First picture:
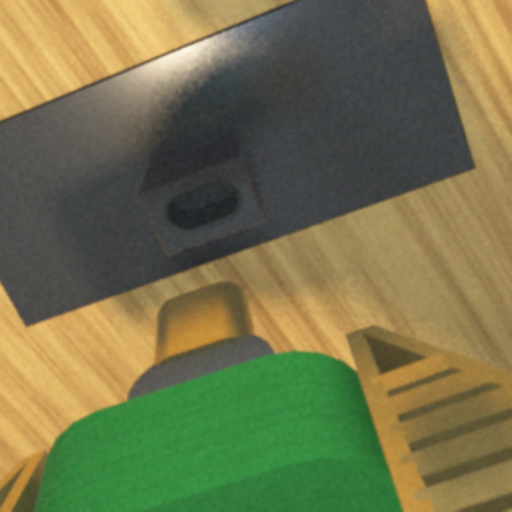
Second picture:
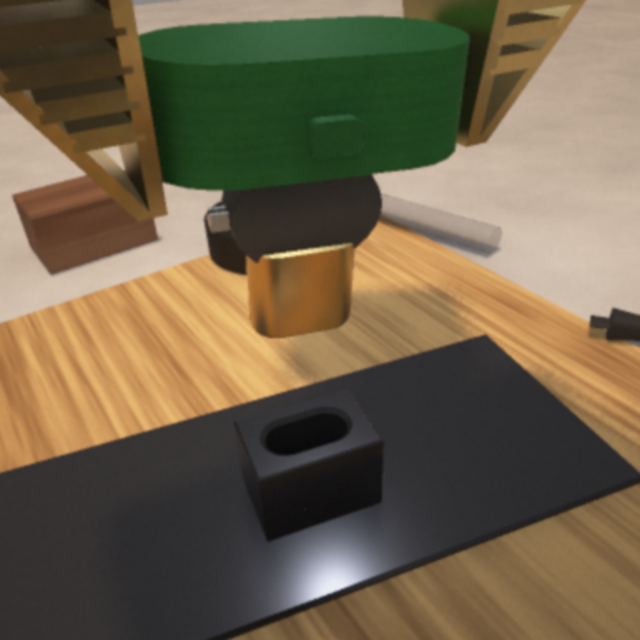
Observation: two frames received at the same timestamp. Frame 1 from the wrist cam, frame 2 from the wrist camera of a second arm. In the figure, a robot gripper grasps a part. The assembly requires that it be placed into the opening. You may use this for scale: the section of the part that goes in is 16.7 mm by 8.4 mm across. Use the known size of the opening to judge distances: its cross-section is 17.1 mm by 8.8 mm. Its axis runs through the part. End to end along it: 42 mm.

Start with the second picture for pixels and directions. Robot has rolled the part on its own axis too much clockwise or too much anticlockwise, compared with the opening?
clockwise
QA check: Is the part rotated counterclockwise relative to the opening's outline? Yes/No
No
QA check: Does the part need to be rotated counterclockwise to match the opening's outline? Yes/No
Yes
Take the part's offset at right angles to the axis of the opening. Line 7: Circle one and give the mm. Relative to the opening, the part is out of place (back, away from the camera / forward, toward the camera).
Forward, toward the camera, 5 mm
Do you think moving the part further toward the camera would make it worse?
Yes
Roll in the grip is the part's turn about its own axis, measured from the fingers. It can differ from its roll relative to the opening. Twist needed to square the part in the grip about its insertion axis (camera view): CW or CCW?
CCW
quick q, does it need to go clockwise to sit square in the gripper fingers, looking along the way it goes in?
no
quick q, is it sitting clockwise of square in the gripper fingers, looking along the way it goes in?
yes
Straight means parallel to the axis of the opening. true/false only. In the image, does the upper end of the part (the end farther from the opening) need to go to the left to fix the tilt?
true
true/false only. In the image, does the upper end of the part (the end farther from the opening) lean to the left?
false
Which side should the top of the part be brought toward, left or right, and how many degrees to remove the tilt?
Left, 4°
